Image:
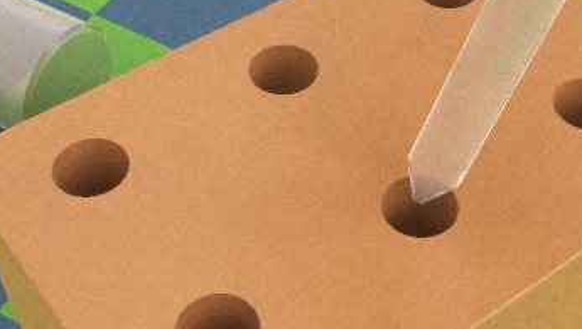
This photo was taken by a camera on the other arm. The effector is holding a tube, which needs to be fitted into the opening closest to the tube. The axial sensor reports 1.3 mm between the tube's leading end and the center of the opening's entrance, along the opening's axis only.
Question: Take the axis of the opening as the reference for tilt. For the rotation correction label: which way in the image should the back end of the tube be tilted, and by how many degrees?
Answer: Left, 14.1°

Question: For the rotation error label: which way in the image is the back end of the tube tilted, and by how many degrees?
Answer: Right, 14.1°

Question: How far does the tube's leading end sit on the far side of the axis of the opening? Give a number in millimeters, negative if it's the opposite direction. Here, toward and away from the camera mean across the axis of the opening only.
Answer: 0.6
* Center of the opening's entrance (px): (419, 206)
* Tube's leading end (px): (419, 197)
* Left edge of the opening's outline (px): (381, 202)
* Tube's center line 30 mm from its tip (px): (492, 61)
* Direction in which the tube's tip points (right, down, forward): [-0.27, 0.60, 0.76]
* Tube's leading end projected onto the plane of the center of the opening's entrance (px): (418, 203)
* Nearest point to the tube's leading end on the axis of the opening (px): (420, 201)
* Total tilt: 14.1 degrees
